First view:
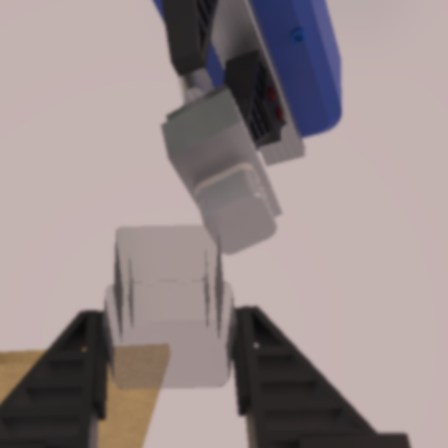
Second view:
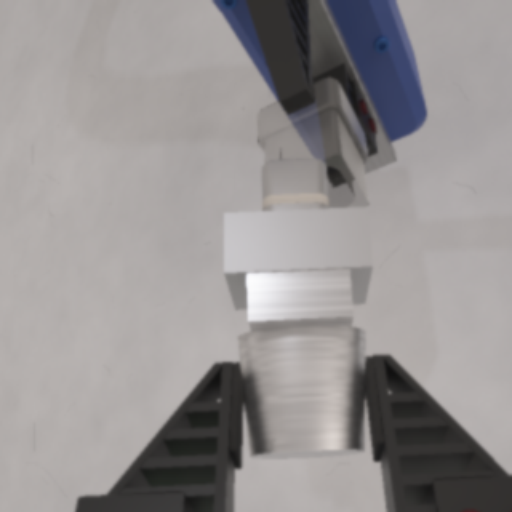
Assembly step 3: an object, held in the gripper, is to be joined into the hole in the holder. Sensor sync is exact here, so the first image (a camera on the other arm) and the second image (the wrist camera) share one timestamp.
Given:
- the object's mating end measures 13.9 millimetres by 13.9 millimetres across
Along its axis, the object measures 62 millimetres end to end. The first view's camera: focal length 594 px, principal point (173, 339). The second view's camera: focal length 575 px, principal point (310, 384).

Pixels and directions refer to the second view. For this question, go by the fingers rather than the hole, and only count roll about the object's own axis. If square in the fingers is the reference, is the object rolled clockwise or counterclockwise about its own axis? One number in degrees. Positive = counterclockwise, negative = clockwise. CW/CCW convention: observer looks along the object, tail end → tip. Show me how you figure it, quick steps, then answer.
Across its tip, its midline runs from (264, 180) to (324, 177)
Square in the fingers, that would run from (264, 180) to (324, 177)
So it's rolled about 0°
Final answer: 0

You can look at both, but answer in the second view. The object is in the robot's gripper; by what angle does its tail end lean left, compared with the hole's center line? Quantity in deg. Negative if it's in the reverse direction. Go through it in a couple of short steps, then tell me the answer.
Tip at (294, 178)
50 mm back along its center line: (304, 395)
If it were straight, that would be at (310, 382)
The difference has a component of 7.8 px left
At about 5.25 px/mm, that's 7.8 / 5.25 = 1.5 mm
Its tail end leans asin(1.5 / 50) = 2° that way, so its tip points right
Final answer: 2

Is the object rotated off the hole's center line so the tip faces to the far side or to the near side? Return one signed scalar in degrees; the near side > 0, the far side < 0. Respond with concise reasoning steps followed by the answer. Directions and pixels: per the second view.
If it were straight, the object would be seen about 45° from end-on
It's seen about 53° from end-on
Its tail end leans 53 - 45 = 8° to the far side, so its tip points to the near side
Final answer: 8

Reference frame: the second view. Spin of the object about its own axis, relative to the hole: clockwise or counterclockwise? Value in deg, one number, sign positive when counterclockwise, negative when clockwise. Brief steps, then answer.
Across its tip, its midline runs from (264, 180) to (324, 177)
Matched to the hole, that would run from (268, 187) to (321, 169)
So it's rolled about 25° clockwise
Final answer: -25

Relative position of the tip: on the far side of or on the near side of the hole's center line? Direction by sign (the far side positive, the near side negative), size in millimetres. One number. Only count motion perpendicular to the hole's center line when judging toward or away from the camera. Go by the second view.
-15.0

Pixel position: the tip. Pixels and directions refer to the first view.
(241, 227)

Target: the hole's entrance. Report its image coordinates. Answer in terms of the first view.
(168, 260)

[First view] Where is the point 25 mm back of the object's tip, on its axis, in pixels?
(220, 159)

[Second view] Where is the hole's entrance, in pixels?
(319, 196)

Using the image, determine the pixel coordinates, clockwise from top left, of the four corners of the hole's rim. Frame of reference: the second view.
(277, 187), (334, 163), (358, 203), (305, 224)

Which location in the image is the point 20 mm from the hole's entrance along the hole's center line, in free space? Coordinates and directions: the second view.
(325, 260)

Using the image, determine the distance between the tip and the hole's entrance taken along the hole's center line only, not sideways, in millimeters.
8.4 mm

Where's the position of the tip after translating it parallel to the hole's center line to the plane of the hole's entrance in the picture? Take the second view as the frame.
(292, 151)

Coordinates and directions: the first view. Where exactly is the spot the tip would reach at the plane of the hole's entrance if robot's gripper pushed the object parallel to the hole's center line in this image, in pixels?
(244, 256)
